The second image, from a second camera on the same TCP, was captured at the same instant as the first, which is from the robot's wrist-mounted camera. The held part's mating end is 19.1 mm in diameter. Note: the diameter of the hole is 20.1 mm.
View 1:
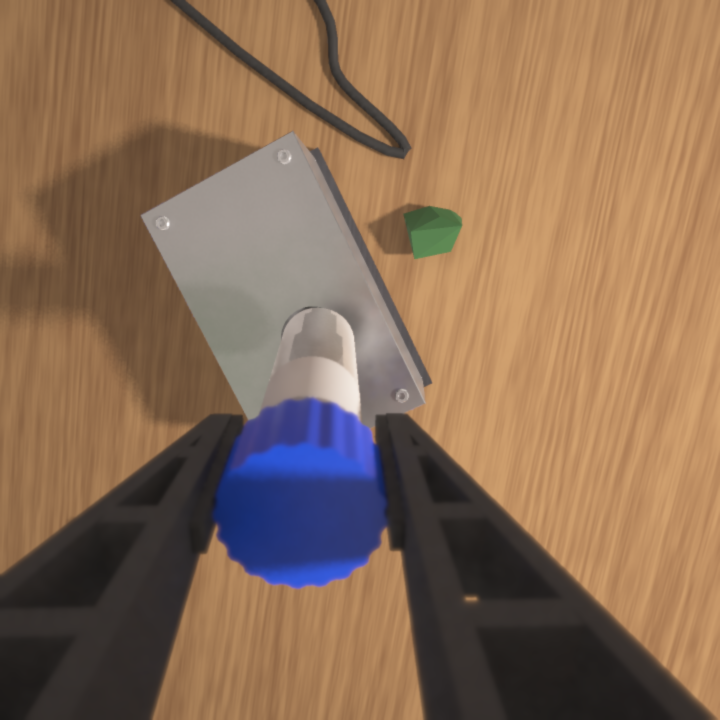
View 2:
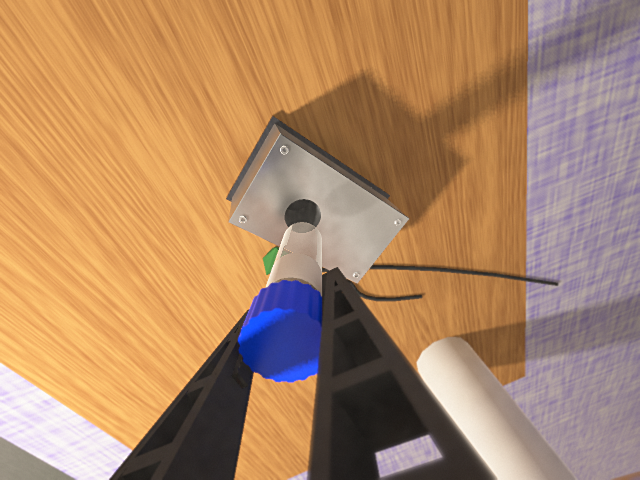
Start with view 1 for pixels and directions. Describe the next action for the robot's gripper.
Swing the held part's tail end 7° to the left and 12° toward the top of the picture, pivoting on its tip. Shift the held part 5 mm to the left and 2 mm toward the bottom of the picture. Then slide it straight in.
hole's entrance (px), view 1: (313, 339)
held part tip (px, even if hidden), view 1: (318, 341)
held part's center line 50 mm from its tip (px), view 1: (309, 429)
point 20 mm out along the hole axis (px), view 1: (300, 348)
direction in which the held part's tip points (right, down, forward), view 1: [-0.04, -0.35, 0.94]
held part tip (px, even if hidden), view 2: (302, 239)
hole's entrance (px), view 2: (303, 216)
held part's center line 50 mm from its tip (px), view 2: (293, 293)
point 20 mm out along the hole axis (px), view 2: (309, 232)
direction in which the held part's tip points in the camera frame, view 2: [0.01, -0.36, 0.93]
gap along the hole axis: 19 mm
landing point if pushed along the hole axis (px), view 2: (297, 223)
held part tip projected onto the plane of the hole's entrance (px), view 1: (328, 333)

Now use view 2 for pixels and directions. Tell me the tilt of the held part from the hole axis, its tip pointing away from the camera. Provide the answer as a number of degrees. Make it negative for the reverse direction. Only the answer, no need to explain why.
10

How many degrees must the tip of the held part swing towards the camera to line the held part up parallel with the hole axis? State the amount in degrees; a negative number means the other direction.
10
